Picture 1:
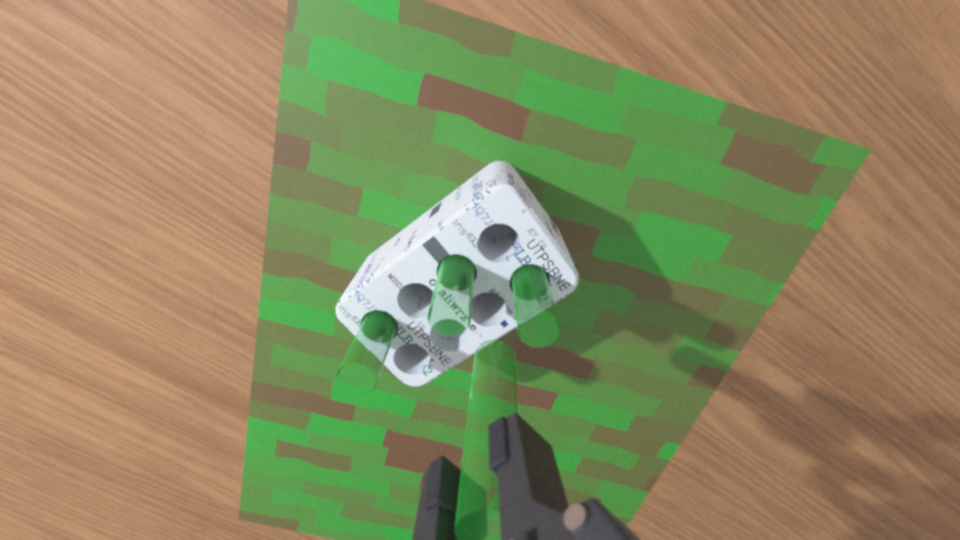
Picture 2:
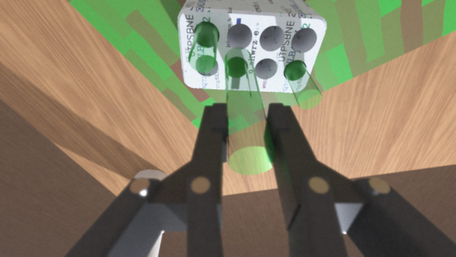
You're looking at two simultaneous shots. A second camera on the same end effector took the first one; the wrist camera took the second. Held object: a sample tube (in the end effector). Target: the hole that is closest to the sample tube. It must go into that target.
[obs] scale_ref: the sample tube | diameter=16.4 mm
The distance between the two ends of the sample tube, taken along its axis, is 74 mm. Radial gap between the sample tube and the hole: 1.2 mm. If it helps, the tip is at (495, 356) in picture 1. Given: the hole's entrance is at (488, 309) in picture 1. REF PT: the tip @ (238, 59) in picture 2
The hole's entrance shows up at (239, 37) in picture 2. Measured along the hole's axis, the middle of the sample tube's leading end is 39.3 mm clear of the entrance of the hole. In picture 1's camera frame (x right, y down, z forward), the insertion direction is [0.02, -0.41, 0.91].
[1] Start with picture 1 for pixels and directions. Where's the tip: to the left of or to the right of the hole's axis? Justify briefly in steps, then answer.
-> Tip at (495, 356), hole at (488, 309)
Gap along the axis ≈ 39.3 mm
Pushed straight in, it lands at (494, 307)
Its miss has a component of 6.1 px right
Scale that way ≈ 2.1 px/mm
Offset = 6.1 / 2.1 = 2.9 mm
Answer: right

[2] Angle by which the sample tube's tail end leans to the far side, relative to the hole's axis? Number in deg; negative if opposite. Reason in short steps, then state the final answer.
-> Tip at (495, 356)
50 mm back along its center line: (491, 455)
If it were straight, that would be at (497, 457)
The difference has a component of 1.6 px to the near side
At about 2.55 px/mm, that's 1.6 / 2.55 = 0.6 mm
Its tail end leans asin(0.6 / 50) = 1° that way, so its tip points to the far side
Answer: -1

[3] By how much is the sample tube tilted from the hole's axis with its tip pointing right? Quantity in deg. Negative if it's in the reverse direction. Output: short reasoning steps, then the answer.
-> Tip at (495, 356)
50 mm back along its center line: (491, 455)
If it were straight, that would be at (497, 457)
The difference has a component of 6.0 px left
At about 3.45 px/mm, that's 6.0 / 3.45 = 1.7 mm
Its tail end leans asin(1.7 / 50) = 2° that way, so its tip points right
Answer: 2

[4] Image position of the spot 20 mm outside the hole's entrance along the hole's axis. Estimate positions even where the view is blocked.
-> (487, 332)

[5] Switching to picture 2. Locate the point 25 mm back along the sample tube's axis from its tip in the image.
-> (241, 82)

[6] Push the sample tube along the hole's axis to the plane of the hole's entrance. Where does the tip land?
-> (235, 35)
